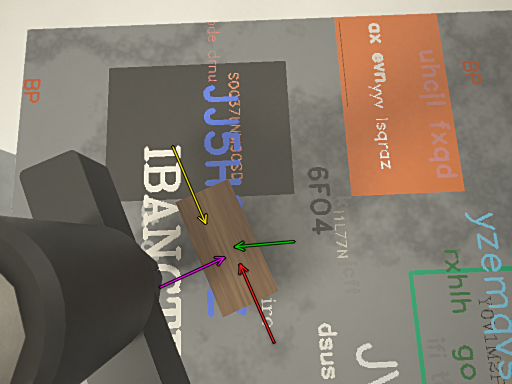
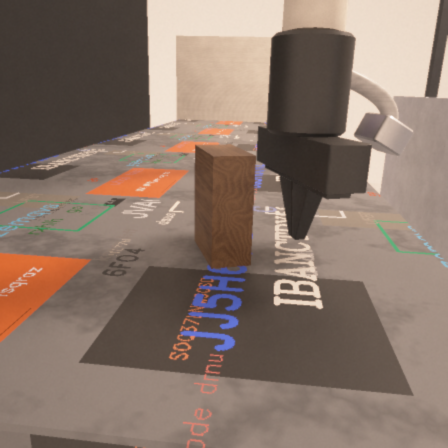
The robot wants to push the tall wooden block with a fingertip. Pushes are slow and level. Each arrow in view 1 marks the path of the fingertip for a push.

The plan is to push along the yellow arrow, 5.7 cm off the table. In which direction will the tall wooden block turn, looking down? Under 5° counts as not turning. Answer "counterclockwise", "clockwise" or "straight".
counterclockwise
